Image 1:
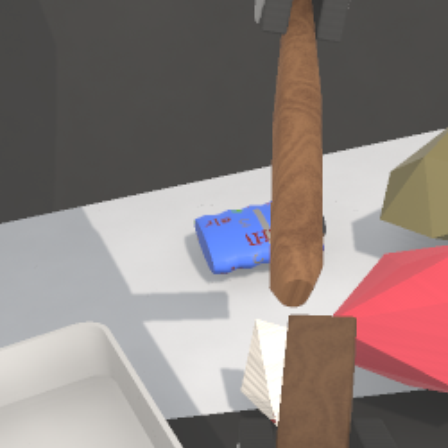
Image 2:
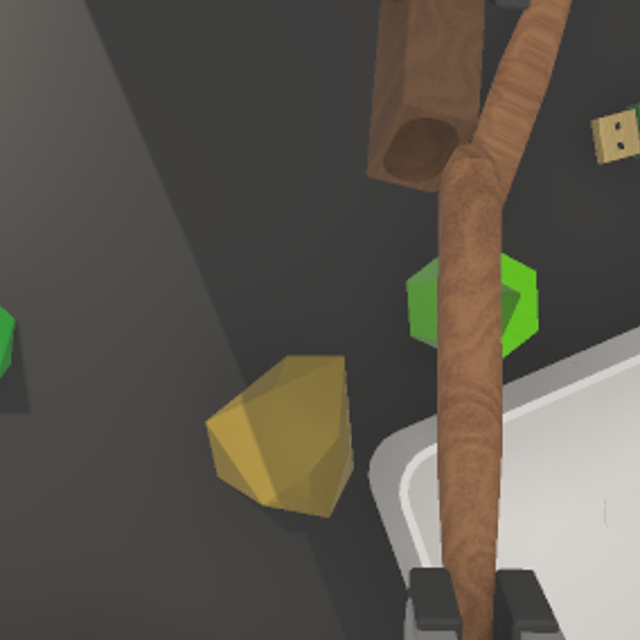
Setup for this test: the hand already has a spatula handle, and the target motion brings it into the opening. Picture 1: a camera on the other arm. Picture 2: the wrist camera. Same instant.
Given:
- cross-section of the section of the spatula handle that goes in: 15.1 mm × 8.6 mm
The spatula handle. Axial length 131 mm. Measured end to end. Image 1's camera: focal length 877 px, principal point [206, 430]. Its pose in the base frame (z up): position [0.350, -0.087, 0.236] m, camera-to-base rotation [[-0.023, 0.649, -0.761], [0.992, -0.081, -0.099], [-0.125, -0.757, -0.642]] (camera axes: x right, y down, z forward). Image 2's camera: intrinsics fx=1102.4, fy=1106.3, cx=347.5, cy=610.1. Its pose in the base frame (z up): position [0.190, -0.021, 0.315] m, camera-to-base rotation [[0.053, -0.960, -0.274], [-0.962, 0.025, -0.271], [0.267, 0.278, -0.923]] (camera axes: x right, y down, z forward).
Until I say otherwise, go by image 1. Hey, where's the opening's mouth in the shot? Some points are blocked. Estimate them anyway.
[323, 339]
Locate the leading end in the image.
[295, 293]
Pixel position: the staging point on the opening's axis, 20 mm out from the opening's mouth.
[330, 249]
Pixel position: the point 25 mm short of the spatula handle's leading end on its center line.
[296, 188]
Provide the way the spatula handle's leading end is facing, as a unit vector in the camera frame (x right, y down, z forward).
[-0.05, 0.90, -0.43]
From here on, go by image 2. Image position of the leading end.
[469, 160]
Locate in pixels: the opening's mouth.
[420, 151]
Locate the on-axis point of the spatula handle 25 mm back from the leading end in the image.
[469, 320]
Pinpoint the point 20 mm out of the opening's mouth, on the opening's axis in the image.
[412, 267]
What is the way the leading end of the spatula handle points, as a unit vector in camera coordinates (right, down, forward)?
[0.02, -0.99, 0.14]
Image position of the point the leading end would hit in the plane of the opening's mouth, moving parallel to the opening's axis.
[470, 129]
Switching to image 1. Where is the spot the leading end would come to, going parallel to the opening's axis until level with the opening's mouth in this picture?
[293, 318]
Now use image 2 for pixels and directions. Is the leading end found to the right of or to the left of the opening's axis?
Right
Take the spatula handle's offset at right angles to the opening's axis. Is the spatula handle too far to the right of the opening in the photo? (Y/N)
Y
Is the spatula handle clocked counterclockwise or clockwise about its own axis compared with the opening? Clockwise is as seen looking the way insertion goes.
Counterclockwise
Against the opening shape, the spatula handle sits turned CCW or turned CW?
CCW
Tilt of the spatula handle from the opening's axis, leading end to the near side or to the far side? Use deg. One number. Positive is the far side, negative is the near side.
-5
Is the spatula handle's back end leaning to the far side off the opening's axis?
Yes
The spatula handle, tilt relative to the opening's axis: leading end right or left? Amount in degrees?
3° left
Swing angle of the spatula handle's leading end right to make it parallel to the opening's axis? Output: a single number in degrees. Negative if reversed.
+3
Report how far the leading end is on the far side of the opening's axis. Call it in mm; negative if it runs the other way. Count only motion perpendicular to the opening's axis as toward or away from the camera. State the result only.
-6
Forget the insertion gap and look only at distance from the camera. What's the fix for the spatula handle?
Move it away from the camera.
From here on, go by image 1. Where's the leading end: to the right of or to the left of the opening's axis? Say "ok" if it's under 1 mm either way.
Left
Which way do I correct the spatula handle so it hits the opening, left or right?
right
